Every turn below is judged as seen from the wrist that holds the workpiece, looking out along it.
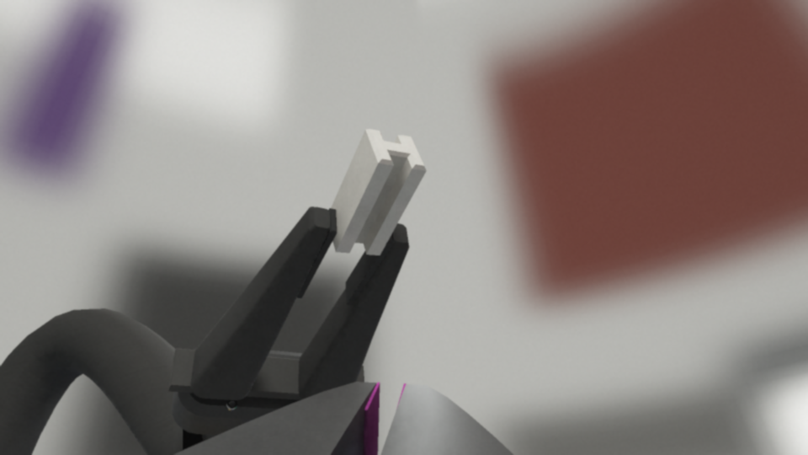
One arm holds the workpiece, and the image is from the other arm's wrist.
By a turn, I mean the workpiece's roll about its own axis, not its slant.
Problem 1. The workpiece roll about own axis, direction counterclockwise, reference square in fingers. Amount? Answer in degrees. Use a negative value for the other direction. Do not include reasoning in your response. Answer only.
-7
